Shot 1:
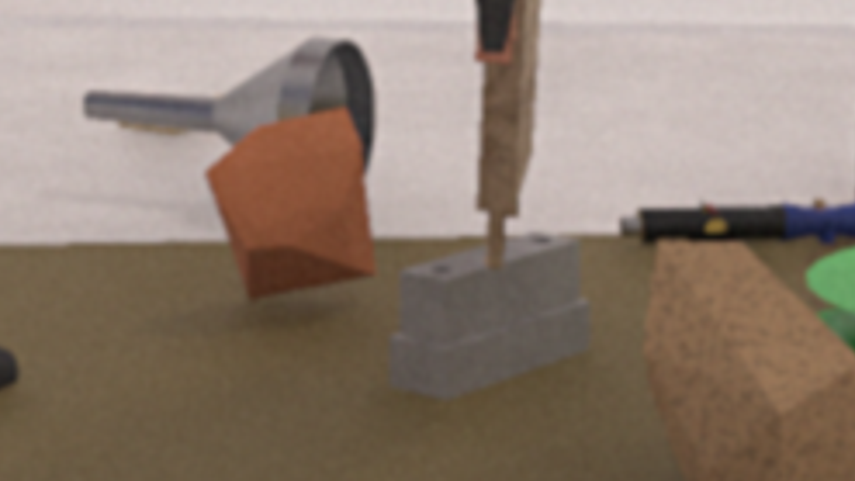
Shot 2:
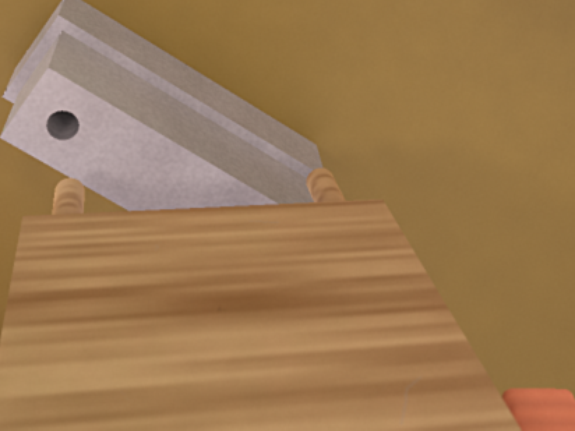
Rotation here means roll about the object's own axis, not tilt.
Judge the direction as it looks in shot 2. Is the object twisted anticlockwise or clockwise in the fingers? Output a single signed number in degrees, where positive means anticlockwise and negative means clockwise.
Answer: -1
